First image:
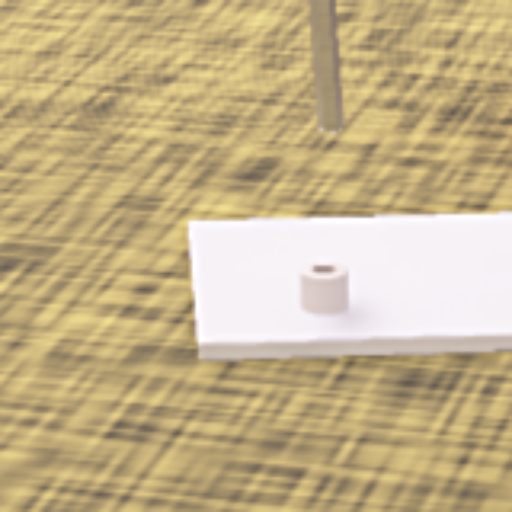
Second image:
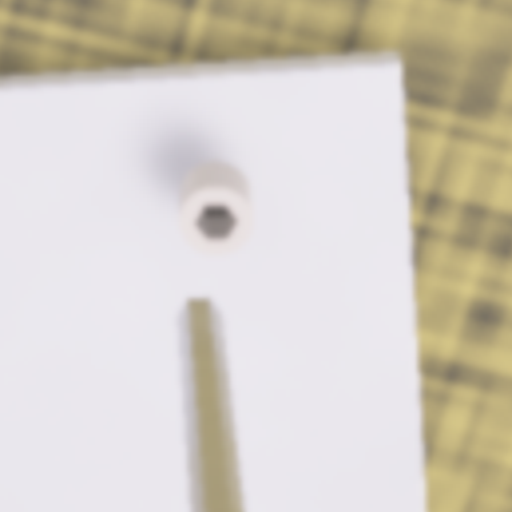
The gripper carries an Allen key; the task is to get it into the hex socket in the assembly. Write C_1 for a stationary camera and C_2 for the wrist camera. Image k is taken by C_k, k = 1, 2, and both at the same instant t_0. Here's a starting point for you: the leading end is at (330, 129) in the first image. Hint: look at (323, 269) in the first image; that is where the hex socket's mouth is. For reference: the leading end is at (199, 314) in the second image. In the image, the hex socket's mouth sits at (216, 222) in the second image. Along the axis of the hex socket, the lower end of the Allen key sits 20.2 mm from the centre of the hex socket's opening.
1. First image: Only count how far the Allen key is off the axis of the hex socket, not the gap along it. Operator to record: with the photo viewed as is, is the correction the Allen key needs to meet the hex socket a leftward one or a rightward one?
Leftward
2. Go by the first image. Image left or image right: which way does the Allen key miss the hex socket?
Image right
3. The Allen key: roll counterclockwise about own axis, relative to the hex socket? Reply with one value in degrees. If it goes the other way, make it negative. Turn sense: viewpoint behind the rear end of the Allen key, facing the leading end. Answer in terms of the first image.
0
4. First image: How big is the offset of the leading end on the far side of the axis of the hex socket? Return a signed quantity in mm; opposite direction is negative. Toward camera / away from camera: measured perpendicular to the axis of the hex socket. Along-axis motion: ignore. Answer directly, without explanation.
-3
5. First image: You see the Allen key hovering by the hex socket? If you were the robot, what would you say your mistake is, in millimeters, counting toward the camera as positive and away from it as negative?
+3 mm
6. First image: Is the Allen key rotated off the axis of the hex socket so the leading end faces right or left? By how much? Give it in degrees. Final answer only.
right, 3 degrees
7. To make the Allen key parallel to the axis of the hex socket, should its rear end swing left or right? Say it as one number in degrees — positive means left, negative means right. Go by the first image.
-3
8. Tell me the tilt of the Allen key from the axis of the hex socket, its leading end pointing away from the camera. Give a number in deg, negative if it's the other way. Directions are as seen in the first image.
2
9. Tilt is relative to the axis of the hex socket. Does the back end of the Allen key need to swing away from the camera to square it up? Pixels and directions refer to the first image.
Yes
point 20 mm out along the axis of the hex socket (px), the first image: (320, 124)
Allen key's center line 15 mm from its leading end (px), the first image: (322, 16)
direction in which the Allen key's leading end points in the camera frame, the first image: [0.02, 0.84, 0.54]
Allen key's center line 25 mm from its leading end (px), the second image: (216, 499)
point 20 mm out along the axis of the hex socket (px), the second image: (217, 343)
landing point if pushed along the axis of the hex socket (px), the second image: (200, 194)
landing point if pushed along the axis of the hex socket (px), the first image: (333, 276)
